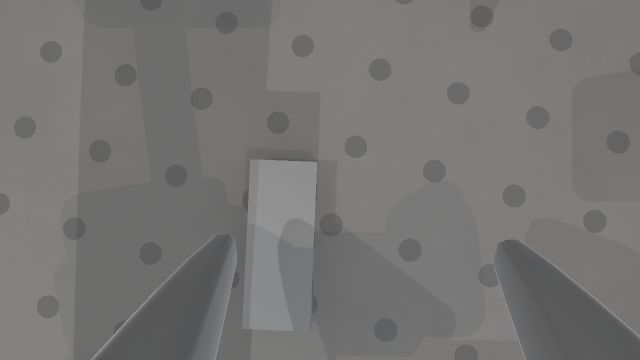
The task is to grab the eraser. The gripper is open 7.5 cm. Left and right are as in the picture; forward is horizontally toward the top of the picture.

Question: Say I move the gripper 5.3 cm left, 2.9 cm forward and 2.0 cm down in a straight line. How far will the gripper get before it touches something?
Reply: All the way
